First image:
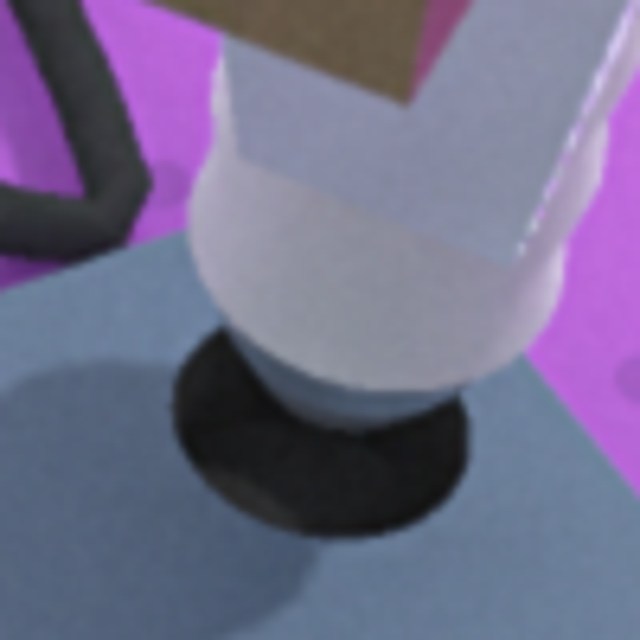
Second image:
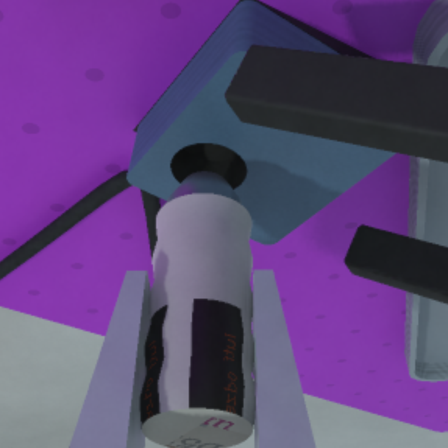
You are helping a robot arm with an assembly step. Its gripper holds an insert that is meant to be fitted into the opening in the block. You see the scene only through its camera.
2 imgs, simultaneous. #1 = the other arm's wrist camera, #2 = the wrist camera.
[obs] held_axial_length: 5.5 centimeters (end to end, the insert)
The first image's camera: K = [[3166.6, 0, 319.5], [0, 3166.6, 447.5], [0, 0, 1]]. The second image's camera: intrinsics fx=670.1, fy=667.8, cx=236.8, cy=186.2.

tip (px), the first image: [344, 358]
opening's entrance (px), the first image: [322, 419]
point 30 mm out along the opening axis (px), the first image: [425, 42]
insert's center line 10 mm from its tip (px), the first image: [374, 247]
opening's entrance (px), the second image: [208, 169]
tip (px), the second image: [205, 186]
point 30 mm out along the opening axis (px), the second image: [194, 280]
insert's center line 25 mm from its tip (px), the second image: [202, 280]
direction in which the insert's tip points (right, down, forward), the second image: [-0.01, -0.75, 0.66]
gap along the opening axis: 5 mm
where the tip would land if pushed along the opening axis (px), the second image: [207, 168]
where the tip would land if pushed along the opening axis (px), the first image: [328, 418]
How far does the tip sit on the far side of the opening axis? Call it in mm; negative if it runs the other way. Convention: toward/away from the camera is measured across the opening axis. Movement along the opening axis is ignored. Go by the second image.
0
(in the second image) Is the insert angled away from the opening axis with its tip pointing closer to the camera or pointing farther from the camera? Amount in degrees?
1° farther
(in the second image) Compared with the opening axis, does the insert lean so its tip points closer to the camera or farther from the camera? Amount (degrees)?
1° farther
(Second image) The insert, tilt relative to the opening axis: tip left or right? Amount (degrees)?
4° left
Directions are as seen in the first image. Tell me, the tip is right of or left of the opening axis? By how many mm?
0 mm
